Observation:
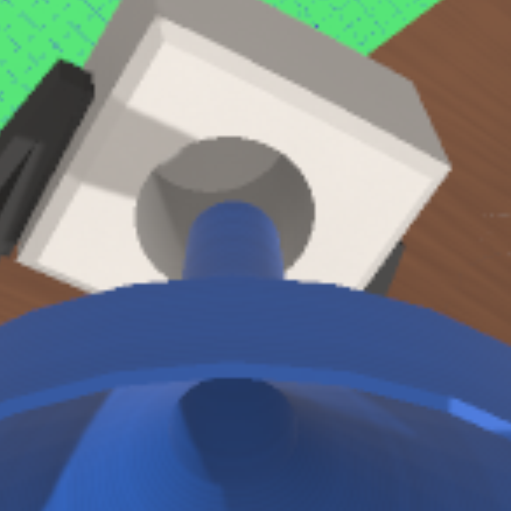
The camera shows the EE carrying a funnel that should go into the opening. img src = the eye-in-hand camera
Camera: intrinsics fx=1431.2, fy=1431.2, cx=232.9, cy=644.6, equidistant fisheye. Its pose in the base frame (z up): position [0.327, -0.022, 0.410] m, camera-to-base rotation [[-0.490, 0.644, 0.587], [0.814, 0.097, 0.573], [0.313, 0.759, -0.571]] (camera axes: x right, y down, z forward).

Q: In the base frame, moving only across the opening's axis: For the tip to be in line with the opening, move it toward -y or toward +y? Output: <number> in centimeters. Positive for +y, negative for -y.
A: 0.23

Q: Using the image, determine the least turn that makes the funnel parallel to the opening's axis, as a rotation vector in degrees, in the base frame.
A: [-6, 3, 1]

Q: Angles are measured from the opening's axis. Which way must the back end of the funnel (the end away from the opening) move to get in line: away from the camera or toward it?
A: Away from the camera

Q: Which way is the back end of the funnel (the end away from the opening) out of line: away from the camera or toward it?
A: Toward it

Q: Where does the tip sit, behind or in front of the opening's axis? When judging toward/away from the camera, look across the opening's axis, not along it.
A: In front

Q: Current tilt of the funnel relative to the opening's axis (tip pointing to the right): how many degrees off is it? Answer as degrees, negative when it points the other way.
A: 3.0

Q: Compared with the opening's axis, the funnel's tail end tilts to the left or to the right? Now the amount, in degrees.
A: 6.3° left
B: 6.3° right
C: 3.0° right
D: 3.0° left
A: D

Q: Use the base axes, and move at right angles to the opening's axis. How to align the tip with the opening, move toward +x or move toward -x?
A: +x

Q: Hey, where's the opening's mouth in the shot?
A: (225, 217)

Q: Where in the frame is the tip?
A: (233, 243)

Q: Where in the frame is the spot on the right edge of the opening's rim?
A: (314, 206)

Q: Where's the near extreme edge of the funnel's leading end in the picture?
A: (227, 201)

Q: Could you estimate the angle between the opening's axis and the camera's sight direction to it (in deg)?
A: 27.6°

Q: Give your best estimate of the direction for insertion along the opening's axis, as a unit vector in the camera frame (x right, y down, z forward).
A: [-0.07, -0.70, 0.71]

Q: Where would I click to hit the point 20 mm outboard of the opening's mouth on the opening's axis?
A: (236, 300)

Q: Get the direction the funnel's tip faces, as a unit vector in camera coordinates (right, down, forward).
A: [0.00, -0.62, 0.78]

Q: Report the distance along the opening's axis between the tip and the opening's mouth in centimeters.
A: 1.56 cm

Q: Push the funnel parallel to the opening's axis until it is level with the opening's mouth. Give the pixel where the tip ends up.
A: (224, 182)
